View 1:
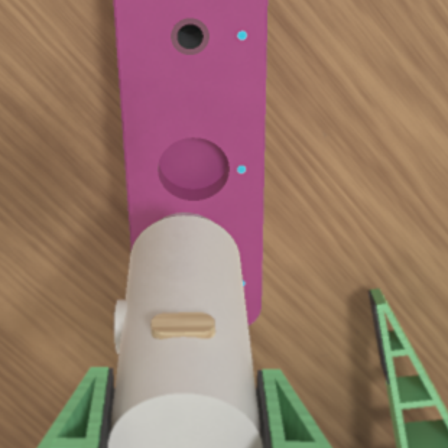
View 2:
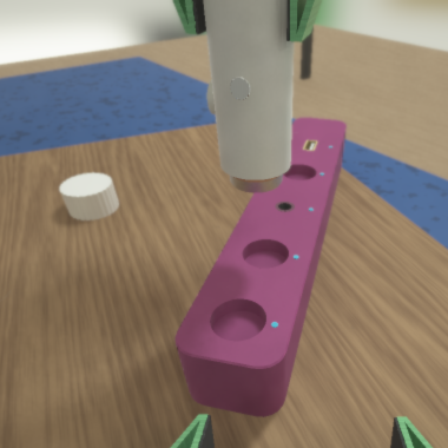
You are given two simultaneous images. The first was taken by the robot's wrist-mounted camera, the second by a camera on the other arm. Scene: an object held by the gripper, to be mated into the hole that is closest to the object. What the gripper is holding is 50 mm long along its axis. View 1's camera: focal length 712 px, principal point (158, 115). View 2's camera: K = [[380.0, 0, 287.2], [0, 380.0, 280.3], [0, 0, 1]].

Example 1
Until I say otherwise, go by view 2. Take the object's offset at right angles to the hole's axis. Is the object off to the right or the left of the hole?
It's off to the left.

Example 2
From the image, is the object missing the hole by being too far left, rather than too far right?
Yes

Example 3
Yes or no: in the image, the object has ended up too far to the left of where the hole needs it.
Yes
